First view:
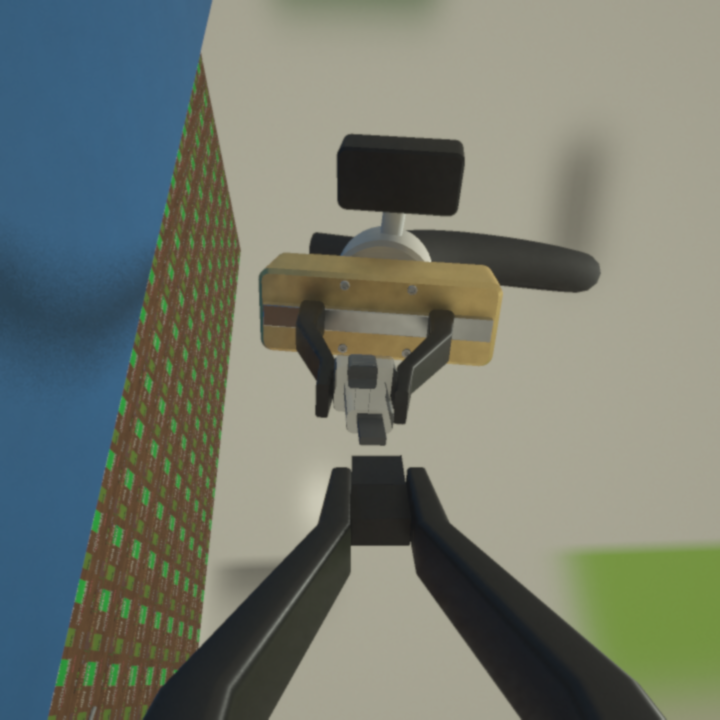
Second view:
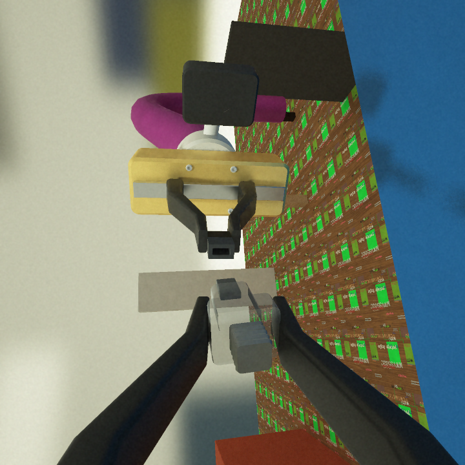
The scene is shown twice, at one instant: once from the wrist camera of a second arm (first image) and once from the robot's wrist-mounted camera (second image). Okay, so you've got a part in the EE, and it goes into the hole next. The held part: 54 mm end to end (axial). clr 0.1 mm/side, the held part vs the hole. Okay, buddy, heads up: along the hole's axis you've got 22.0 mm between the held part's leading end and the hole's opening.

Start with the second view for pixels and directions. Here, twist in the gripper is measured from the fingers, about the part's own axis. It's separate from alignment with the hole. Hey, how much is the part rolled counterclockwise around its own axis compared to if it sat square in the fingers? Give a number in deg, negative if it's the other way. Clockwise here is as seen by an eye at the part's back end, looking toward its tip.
2

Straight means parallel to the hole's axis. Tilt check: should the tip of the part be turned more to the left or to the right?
right

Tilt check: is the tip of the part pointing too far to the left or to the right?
left

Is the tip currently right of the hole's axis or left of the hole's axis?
left

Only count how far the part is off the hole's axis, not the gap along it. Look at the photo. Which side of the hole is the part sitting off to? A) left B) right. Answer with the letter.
A

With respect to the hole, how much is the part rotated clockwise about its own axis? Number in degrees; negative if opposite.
-4

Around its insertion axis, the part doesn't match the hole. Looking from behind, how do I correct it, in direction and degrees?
Clockwise by 4°

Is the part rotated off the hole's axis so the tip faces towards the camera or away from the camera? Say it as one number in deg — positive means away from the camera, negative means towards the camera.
0

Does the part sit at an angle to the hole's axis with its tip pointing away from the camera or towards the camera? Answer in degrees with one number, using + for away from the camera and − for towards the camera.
0

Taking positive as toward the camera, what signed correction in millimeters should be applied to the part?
+6.1 mm

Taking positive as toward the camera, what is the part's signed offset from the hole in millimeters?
-6.1 mm

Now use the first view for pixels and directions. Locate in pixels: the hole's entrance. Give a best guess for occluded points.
(376, 467)

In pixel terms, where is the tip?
(373, 441)

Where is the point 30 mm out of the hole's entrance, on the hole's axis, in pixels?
(372, 410)

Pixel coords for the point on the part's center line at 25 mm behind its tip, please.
(366, 401)

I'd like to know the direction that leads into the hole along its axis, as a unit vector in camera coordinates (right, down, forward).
[0.01, 0.41, -0.91]

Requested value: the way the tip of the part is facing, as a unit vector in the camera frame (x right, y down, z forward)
[0.07, 0.43, -0.90]

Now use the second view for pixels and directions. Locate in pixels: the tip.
(225, 281)

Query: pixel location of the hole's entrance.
(221, 251)

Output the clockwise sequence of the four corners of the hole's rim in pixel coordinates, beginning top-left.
(212, 248), (230, 248), (229, 254), (212, 254)

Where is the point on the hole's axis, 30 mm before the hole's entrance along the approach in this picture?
(227, 276)

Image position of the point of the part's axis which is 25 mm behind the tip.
(235, 308)

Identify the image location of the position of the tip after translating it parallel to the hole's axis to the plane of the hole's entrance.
(221, 263)

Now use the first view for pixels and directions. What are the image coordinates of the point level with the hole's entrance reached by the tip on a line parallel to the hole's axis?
(375, 486)

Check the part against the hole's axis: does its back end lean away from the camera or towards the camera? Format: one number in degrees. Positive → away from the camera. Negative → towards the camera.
-1

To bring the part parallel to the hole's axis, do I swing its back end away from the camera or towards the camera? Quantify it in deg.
1 degree away
